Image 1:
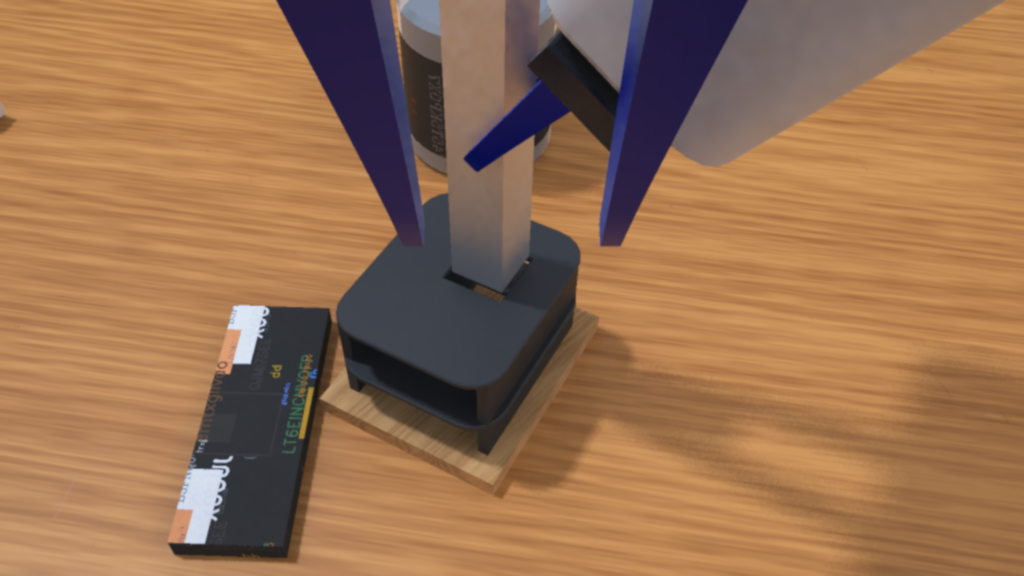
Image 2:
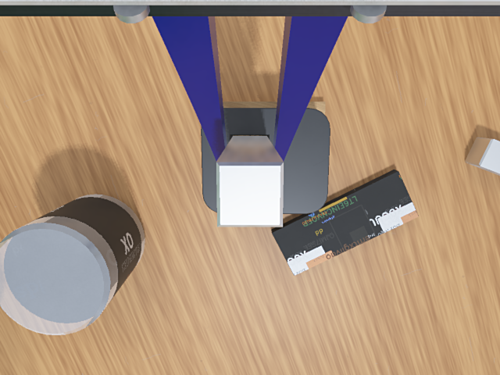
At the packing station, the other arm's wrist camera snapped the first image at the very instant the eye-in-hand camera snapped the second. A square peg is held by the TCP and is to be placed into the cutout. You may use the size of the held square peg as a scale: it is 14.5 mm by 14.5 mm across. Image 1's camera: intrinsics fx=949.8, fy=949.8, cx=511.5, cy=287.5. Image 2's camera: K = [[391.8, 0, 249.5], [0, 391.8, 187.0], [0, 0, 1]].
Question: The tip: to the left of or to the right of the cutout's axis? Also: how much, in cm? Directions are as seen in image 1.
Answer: 0.08 cm right
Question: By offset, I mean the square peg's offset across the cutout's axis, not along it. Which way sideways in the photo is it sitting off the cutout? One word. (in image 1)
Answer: right
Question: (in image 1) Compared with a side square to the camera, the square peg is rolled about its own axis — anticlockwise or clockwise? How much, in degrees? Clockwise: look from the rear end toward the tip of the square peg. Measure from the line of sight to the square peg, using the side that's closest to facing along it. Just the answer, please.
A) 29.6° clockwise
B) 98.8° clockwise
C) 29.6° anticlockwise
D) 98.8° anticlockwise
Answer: A
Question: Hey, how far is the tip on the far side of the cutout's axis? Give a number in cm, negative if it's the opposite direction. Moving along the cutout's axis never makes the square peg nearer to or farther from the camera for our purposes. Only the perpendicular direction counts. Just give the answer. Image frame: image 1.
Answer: -0.06
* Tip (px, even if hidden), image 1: [490, 265]
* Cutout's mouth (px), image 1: [487, 268]
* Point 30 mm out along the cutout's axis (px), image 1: [487, 182]
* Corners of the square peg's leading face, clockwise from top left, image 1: [481, 240], [524, 258], [500, 291], [456, 272]
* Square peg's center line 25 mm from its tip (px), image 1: [490, 195]
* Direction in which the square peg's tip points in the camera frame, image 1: [-0.02, 0.65, 0.76]
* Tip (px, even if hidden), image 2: [250, 152]
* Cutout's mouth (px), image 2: [249, 154]
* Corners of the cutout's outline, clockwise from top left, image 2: [230, 135], [268, 135], [268, 172], [231, 172]
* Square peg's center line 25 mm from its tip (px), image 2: [250, 159]
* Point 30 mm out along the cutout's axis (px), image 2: [249, 163]
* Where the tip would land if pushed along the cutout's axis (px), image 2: [250, 151]
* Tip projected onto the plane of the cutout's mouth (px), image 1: [490, 269]
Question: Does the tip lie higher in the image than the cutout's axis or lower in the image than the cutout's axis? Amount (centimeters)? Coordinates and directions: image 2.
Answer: 0.10 cm higher
